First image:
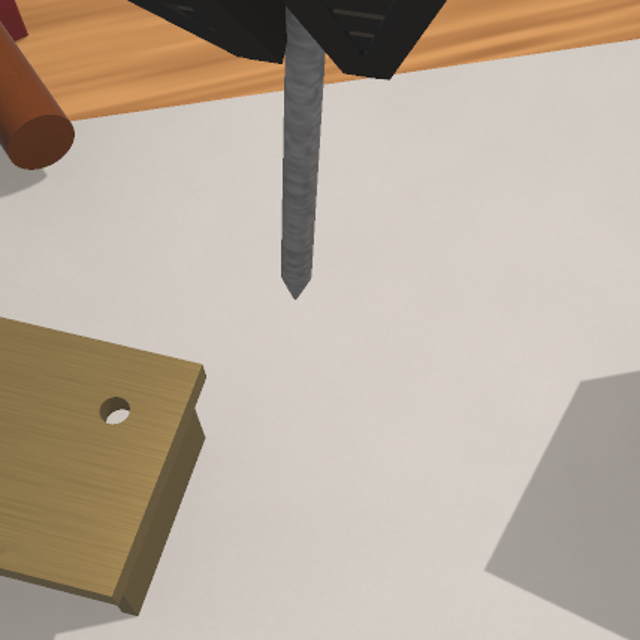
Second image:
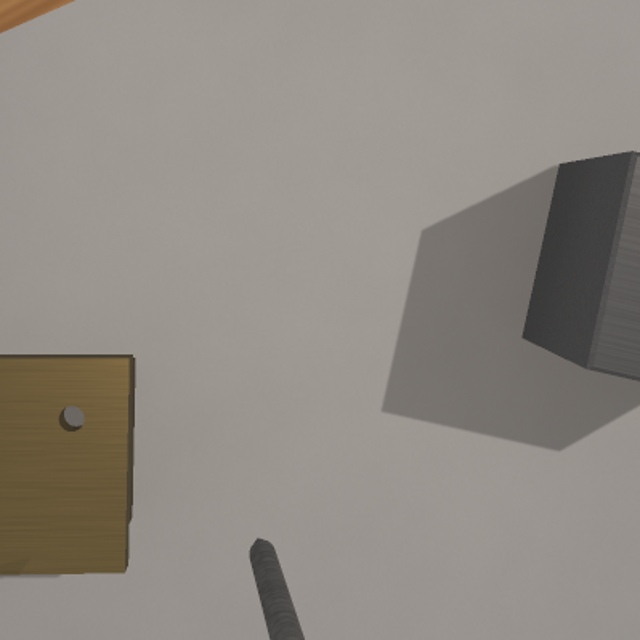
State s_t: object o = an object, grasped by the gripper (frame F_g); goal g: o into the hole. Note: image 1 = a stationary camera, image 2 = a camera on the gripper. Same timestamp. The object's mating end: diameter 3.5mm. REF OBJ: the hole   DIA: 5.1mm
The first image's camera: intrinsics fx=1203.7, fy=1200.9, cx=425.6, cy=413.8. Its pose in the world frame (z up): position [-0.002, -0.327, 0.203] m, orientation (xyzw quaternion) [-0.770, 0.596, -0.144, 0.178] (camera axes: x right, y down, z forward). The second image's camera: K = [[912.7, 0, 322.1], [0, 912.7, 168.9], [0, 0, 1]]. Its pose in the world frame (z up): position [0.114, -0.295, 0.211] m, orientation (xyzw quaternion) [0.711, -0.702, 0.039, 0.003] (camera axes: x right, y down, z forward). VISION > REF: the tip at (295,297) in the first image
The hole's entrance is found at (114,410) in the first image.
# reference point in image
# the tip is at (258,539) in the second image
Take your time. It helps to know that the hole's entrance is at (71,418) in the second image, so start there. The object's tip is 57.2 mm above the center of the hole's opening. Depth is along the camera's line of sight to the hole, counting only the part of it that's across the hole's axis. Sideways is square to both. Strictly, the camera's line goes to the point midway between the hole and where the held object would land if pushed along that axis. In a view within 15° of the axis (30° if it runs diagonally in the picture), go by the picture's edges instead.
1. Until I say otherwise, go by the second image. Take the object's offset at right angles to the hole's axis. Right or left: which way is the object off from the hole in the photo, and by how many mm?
Right, 37.9 mm
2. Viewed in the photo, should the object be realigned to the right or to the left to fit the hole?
Left
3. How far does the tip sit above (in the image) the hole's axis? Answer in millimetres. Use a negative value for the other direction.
-4.6
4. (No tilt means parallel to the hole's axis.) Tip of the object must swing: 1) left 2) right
2
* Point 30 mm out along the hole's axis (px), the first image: (68,317)
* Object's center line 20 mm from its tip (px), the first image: (299,199)
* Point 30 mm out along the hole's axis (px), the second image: (33,458)
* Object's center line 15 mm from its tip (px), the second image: (270,581)
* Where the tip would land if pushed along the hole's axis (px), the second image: (261,439)
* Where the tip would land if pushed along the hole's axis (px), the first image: (326,485)
